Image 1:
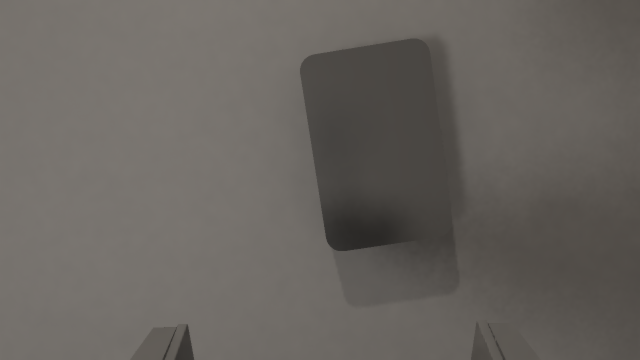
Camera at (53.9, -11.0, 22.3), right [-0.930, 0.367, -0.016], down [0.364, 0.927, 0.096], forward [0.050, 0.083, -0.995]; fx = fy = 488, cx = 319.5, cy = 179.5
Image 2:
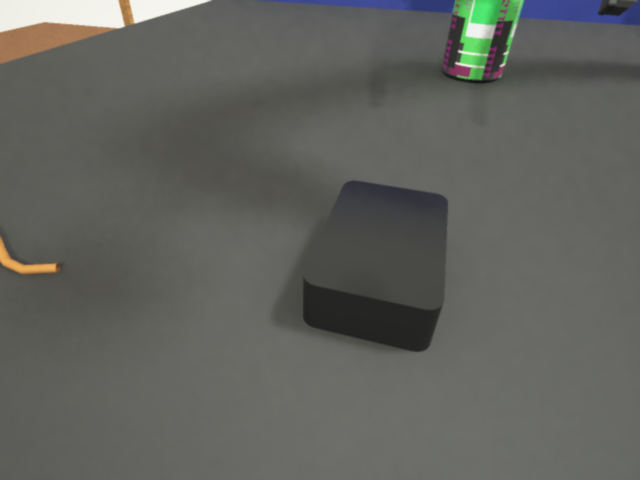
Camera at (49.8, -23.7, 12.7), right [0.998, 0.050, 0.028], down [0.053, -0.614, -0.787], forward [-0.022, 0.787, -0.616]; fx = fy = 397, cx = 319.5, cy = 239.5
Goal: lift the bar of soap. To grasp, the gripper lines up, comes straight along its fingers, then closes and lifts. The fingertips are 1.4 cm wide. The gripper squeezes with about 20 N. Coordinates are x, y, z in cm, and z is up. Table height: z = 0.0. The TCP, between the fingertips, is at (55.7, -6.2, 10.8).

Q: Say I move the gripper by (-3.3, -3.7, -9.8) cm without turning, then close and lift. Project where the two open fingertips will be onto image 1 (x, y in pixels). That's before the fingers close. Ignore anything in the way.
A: (290, 144) and (448, 141)

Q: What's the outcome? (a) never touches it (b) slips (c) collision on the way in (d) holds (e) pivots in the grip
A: d
